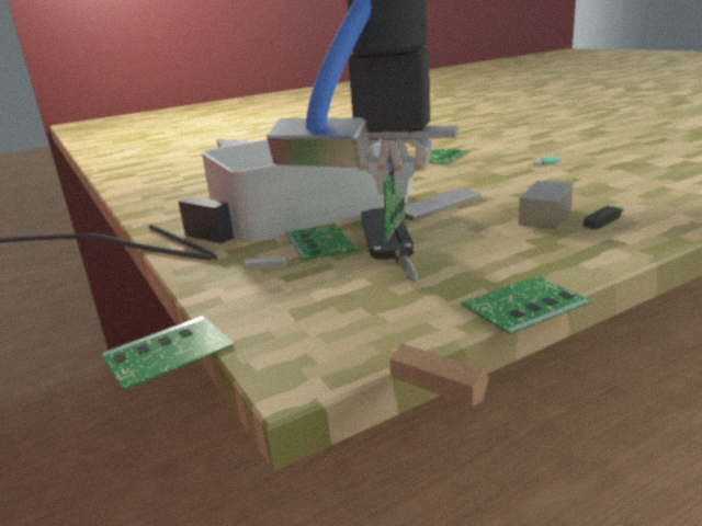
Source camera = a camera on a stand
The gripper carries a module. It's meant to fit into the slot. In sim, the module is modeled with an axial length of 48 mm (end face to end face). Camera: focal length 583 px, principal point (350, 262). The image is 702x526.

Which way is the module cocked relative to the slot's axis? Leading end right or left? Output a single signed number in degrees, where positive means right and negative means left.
-2
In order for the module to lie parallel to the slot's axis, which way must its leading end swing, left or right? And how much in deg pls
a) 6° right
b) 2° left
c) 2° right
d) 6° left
c
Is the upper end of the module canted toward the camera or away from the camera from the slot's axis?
away
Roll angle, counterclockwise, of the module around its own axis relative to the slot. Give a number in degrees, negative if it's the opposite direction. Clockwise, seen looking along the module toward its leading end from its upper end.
-21
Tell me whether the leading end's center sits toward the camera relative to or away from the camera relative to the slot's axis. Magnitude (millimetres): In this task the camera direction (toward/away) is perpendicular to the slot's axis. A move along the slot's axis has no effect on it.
Unclear from this view: somewhere between 31.0 mm toward and 19.0 mm toward. I'd look again from closer, or from another side.
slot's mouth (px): (394, 228)
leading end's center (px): (395, 228)
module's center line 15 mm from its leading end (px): (395, 211)
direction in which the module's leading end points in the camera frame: [0.04, 0.93, 0.38]
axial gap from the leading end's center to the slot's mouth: 10.2 mm
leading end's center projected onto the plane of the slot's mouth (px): (395, 240)
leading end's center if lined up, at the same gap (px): (393, 217)
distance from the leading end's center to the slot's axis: 28.4 mm
